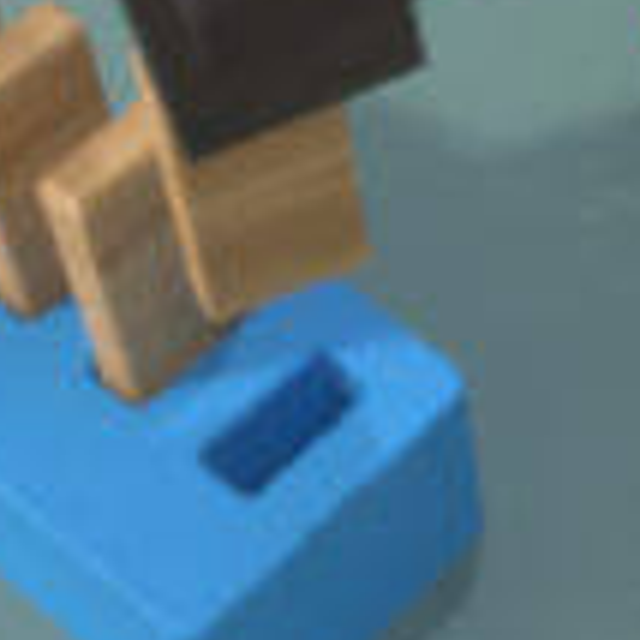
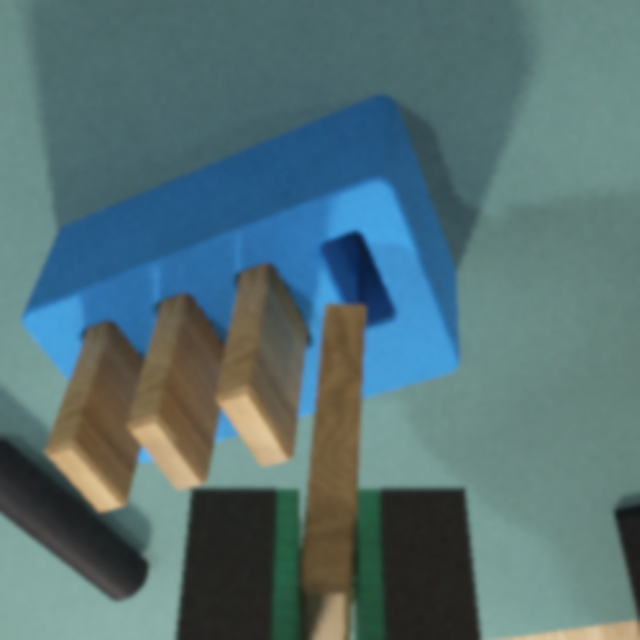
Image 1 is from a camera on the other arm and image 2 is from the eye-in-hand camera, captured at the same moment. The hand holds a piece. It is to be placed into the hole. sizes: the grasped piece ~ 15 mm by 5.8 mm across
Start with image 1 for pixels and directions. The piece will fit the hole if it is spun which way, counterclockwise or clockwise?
counterclockwise
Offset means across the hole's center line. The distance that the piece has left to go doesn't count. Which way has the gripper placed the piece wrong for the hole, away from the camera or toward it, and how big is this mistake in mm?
Away from the camera, 1.9 mm.
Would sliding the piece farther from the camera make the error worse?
Yes
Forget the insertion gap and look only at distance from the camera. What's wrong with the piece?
Too far from the camera.
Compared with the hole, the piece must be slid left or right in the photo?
Left
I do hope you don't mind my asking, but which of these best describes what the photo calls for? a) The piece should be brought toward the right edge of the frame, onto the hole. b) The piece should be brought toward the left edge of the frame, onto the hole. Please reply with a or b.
b
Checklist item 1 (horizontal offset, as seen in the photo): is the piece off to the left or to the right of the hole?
Right
